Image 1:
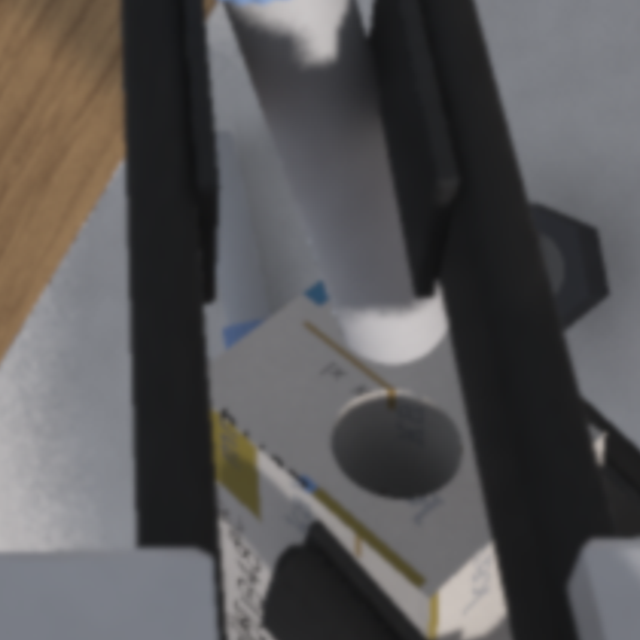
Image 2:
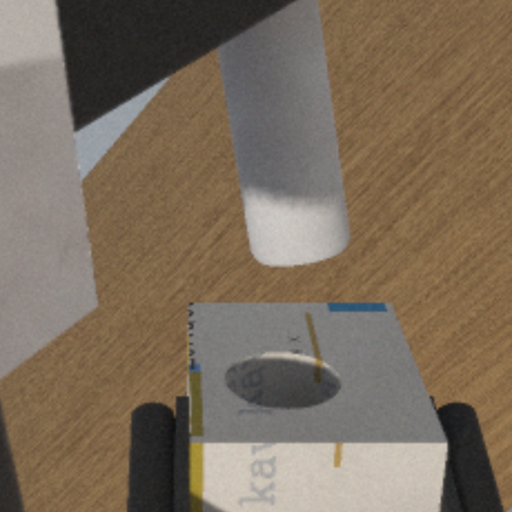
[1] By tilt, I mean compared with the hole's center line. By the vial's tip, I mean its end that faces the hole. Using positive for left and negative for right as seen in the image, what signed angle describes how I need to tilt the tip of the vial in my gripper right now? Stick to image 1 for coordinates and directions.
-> 13°

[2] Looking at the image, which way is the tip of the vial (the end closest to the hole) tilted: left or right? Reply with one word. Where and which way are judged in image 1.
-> right

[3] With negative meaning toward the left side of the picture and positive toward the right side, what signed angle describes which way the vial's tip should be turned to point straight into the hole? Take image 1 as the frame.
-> -13°

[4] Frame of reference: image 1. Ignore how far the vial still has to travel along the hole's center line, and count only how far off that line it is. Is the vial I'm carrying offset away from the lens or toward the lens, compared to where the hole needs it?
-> It's offset away from the lens.

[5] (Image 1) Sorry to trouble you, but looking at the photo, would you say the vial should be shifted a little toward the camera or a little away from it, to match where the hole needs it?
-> toward

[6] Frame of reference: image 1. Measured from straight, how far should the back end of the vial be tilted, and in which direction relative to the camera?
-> 3°, away from the camera

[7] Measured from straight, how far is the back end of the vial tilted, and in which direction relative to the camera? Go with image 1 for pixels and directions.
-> 3°, toward the camera

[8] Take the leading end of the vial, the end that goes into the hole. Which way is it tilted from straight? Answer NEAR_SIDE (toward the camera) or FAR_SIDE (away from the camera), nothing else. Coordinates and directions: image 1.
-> FAR_SIDE
